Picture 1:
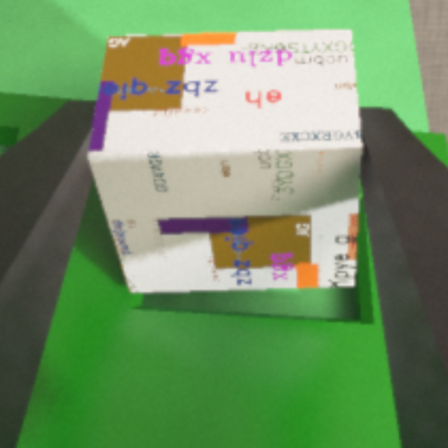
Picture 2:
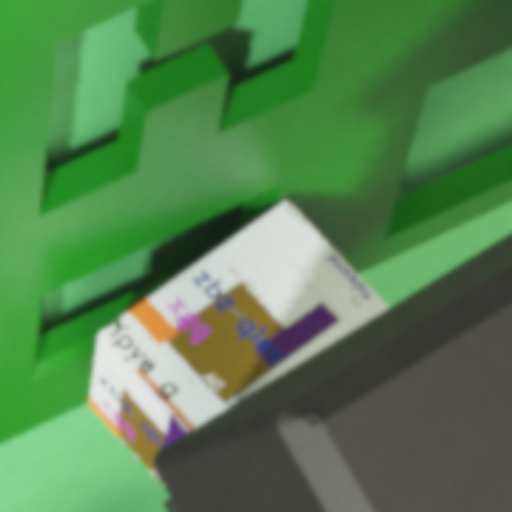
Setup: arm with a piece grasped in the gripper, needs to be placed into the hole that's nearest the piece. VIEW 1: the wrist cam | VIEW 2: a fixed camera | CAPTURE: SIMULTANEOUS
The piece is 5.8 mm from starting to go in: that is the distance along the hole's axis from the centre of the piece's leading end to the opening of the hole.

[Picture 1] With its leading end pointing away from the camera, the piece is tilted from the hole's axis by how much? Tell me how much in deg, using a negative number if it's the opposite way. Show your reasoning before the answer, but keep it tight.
If it were straight, the piece would be seen about 36° from end-on
It's seen about 35° from end-on
Its rear end leans 36 - 35 = 1° closer to the camera, so its leading end points farther from the camera
Answer: 1
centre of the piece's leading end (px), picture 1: (243,230)
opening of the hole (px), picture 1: (255,247)
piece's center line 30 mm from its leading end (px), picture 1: (231,127)
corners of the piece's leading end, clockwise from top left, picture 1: (143,180), (345,175), (353,286), (130,292)
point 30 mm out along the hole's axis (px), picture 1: (276,150)
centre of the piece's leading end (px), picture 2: (186,303)
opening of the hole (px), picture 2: (154,284)
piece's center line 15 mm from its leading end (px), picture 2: (244,365)
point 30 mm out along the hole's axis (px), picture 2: (243,425)
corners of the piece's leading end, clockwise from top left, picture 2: (99,333), (286,200), (269,275), (89,404)
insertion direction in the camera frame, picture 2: [-0.47, -0.81, 0.36]
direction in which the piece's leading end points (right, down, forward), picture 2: [-0.62, -0.72, 0.33]
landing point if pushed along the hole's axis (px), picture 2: (169,277)
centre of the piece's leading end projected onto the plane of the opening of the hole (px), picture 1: (240,247)

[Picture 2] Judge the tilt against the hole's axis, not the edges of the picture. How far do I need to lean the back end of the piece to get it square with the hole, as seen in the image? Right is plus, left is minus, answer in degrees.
-10°
